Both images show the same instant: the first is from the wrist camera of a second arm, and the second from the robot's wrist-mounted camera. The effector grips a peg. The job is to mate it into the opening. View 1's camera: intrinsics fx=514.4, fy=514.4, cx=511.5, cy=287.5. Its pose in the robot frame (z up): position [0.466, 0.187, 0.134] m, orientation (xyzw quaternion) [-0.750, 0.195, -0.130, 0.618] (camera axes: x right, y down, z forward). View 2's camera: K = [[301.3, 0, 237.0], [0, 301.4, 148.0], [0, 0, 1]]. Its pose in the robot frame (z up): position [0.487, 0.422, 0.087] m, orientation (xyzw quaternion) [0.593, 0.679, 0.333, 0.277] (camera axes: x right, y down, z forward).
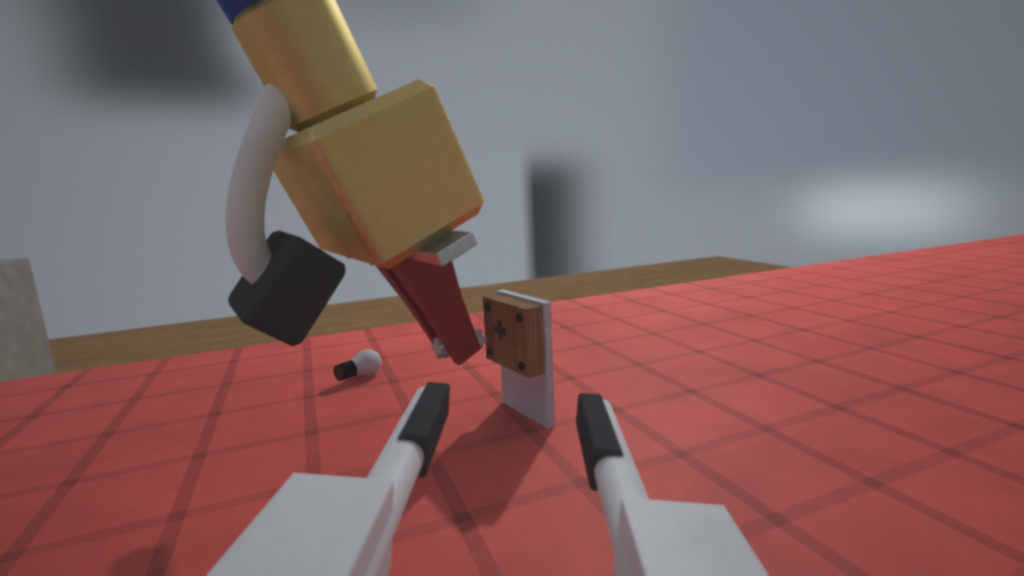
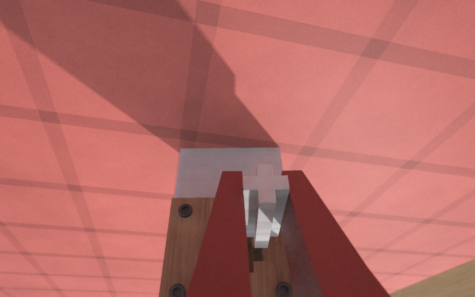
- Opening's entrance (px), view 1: (499, 330)
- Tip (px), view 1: (481, 338)
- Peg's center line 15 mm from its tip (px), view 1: (457, 343)
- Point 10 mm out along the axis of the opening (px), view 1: (484, 333)
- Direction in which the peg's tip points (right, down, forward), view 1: [0.81, -0.15, 0.57]
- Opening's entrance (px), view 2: (245, 253)
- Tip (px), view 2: (260, 230)
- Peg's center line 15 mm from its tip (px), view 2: (262, 208)
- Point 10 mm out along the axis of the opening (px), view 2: (246, 242)
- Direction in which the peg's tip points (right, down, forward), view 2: [0.01, 0.62, 0.79]
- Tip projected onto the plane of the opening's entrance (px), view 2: (258, 243)
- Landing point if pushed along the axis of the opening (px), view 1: (495, 334)

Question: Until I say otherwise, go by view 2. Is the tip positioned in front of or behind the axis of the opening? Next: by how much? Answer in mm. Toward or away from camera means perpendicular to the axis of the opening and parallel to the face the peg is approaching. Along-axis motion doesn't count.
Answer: Behind, 4.2 mm

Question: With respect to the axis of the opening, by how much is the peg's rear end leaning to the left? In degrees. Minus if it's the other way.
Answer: 1.0

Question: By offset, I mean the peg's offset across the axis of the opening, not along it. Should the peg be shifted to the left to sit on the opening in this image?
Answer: Yes

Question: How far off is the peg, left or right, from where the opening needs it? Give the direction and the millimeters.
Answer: 3.5 mm right
